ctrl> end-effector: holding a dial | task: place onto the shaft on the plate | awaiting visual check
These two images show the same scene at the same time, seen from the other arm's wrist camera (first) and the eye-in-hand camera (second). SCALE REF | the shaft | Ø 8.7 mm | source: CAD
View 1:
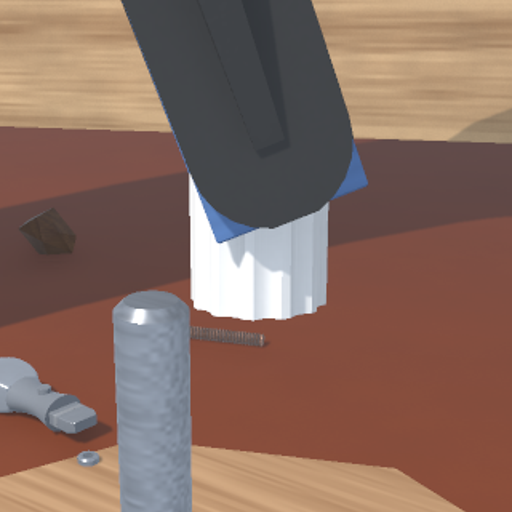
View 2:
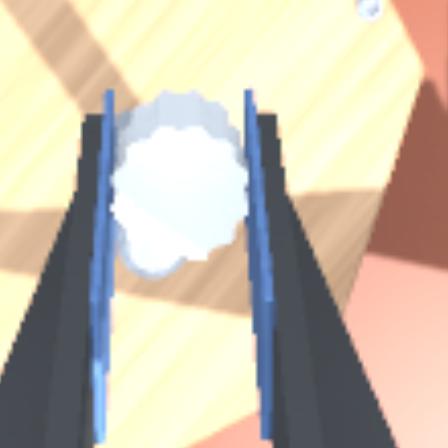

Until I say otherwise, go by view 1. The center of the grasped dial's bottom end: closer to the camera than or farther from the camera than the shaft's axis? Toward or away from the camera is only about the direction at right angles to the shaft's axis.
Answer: Closer
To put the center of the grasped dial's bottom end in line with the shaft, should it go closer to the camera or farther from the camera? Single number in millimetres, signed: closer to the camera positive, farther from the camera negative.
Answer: -2
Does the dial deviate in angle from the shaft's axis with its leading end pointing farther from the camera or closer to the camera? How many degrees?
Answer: Closer, 4°
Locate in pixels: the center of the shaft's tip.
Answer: [150, 300]
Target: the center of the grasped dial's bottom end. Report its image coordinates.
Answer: [258, 300]
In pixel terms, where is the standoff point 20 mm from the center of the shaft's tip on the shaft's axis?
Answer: [146, 124]
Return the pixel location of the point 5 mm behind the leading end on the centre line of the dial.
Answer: [258, 256]
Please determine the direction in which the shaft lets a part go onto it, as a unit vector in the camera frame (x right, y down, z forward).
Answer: [0.03, 0.93, 0.36]
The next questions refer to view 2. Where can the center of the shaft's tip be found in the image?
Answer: [154, 246]
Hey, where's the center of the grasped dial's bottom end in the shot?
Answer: [180, 149]
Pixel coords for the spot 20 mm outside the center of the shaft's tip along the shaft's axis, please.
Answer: [165, 298]
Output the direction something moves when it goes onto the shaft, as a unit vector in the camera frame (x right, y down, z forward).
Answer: [-0.09, -0.07, 0.99]
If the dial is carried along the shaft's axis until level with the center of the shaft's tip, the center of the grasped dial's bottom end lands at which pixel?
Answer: [179, 148]
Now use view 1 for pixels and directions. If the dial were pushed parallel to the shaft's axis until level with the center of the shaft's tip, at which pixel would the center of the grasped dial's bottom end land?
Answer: [258, 305]
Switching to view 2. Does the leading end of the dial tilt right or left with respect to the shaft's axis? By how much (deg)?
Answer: Right, 4°
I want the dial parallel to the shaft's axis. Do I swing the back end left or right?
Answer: Right
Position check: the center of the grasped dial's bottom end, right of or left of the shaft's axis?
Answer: Right
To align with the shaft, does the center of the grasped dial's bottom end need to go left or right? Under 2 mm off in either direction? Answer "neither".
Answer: Left
